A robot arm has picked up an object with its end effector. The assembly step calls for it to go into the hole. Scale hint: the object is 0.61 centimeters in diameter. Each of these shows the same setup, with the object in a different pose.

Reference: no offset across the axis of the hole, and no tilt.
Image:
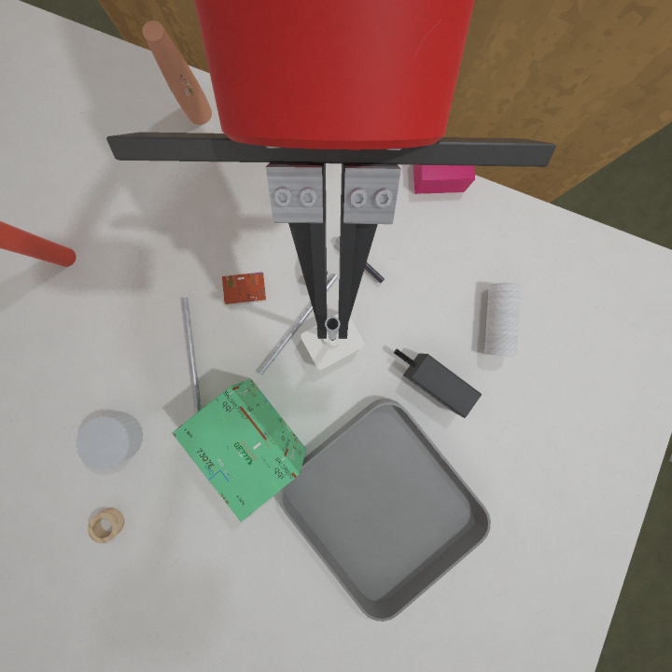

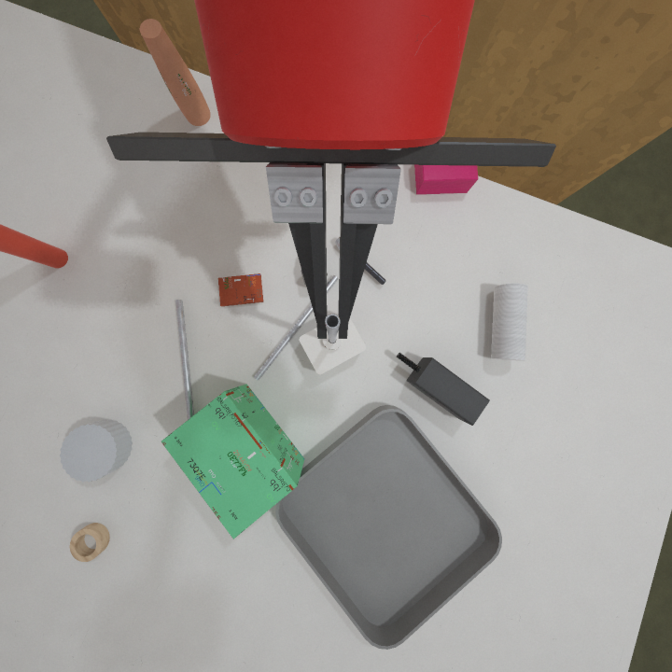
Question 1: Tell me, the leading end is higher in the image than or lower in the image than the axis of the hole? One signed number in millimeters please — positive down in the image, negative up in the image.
0
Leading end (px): (332,339)
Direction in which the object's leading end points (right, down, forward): [-0.01, 0.07, 1.00]

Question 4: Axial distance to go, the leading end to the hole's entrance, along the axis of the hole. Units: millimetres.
Unclear from nearly end-on: roughly 0 to 21 mm. A look from the side would settle it.
